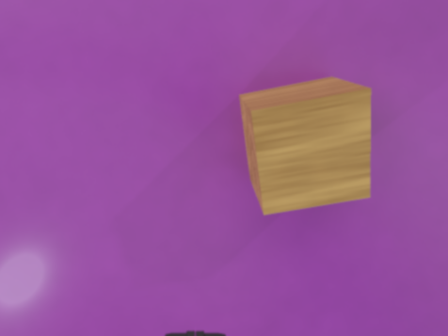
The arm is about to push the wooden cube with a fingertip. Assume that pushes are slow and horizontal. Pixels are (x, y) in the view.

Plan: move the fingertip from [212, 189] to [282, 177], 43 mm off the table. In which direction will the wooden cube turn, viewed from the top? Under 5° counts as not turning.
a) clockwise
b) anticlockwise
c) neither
b
